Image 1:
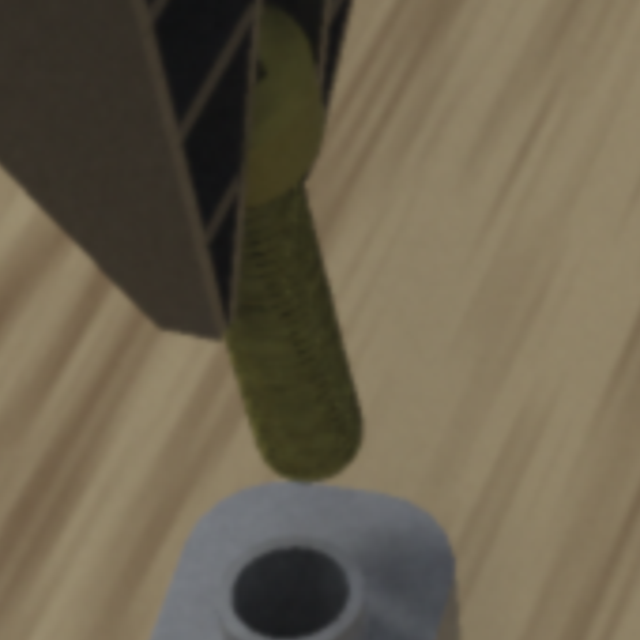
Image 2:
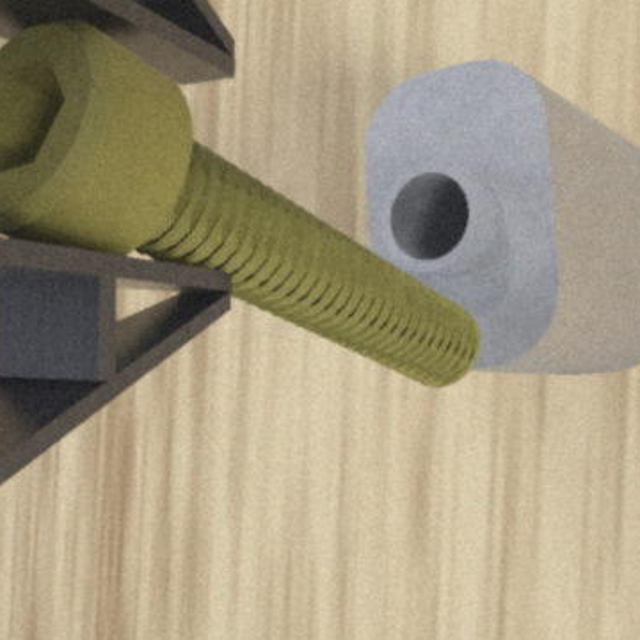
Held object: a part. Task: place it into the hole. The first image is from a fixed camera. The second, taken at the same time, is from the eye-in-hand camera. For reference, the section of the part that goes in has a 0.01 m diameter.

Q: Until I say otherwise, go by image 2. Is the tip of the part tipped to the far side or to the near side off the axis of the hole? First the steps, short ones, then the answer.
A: If it were straight, the part would be seen about 27° from end-on
It's seen about 32° from end-on
Its tail end leans 32 - 27 = 5° to the far side, so its tip points to the near side
=> near side
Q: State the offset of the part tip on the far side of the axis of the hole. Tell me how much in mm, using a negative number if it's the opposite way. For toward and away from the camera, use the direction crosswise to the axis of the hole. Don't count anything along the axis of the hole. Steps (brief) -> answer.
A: Image 2: tip at [443, 346], hole at [428, 216]
Image 1: tip at [310, 437], hole at [290, 593]
Let g be the gap along the axis, d the offset away from image 2's camera, and s the offset downward in image 2
s ≈ 14.4 mm
In image 2 it looks -5.9 mm out along the axis: 0.49 g + 0.87 d - 0.1 s = -5.9
In image 1 it looks 13.7 mm out along the axis: 0.62 g - 0.48 d + 0.62 s = 13.7
Solving: g = 2.6 mm, d = -6.6 mm
=> -6.6
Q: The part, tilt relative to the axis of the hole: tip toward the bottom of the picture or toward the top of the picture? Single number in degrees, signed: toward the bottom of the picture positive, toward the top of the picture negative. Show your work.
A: Tip at [443, 346]
50 mm back along its center line: [136, 180]
If it were straight, that would be at [135, 322]
The difference has a component of 139.1 px toward the top of the picture
At about 13.44 px/mm, that's 139.1 / 13.44 = 10.3 mm
Its tail end leans asin(10.3 / 50) = 12° that way, so its tip points toward the bottom of the picture
=> 12
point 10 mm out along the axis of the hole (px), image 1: [280, 521]
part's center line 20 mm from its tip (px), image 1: [281, 330]
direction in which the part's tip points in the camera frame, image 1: [0.00, 0.51, 0.86]
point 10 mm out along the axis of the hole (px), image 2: [386, 203]
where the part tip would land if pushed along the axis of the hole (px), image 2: [453, 347]
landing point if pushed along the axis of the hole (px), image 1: [312, 455]
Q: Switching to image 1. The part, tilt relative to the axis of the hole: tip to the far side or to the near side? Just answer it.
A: far side
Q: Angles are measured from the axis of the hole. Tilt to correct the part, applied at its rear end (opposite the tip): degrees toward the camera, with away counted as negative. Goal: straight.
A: -12°
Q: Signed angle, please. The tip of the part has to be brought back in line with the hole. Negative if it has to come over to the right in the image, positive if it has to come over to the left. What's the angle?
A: 4°
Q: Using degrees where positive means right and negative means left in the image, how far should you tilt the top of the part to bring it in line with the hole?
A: 4°
